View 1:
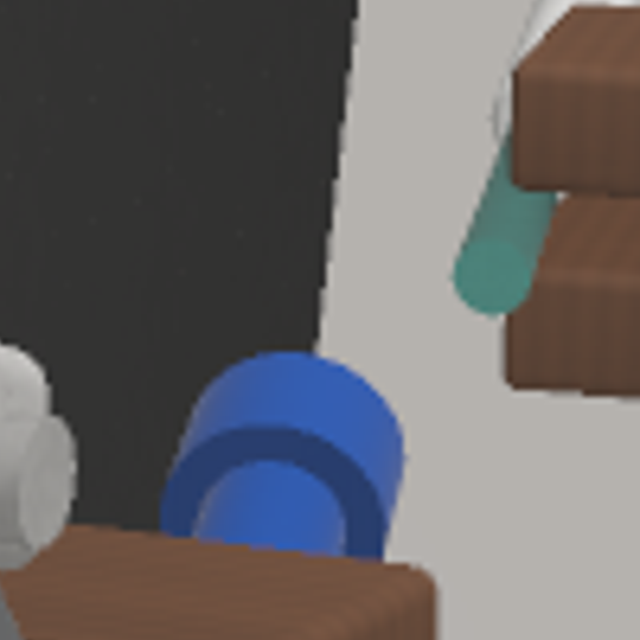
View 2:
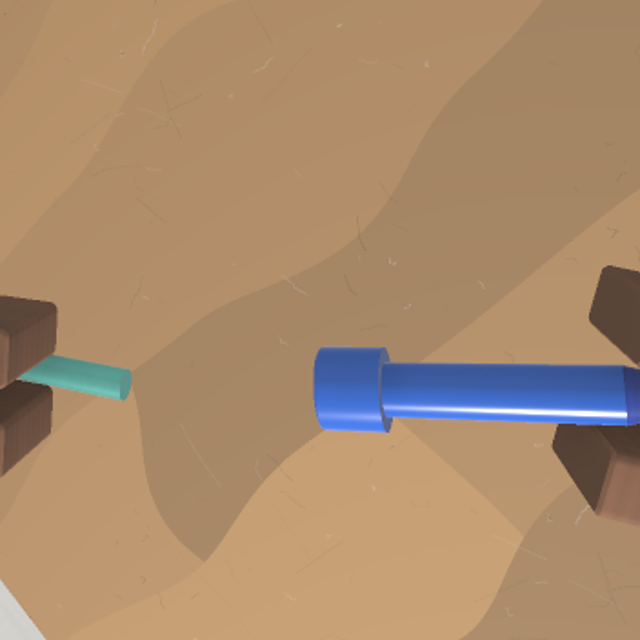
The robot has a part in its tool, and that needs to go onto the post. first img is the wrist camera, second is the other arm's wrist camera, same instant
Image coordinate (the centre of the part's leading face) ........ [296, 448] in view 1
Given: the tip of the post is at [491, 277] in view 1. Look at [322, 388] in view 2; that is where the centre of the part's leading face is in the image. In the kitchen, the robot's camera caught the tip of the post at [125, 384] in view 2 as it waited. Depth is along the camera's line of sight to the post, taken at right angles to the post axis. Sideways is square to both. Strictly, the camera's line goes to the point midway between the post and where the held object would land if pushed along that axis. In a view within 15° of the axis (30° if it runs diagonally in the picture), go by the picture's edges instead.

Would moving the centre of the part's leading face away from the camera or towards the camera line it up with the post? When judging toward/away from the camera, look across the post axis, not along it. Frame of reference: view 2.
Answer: towards
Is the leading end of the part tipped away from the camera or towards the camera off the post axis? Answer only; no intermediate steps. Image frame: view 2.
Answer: away
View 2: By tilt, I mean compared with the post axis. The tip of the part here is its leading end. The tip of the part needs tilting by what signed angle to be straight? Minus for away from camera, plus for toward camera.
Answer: +3.0°
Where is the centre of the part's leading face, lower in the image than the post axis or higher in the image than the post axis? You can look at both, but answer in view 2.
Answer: higher
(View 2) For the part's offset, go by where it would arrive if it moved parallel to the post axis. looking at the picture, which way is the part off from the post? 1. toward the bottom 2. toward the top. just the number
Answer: 2
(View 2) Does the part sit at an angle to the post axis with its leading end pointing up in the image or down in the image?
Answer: down
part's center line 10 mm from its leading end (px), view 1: [270, 532]
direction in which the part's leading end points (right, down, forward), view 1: [0.16, -0.40, 0.90]
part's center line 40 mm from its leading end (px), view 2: [625, 395]
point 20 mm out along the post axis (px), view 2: [249, 409]
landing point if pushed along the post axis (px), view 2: [145, 355]
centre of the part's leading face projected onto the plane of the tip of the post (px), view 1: [359, 314]
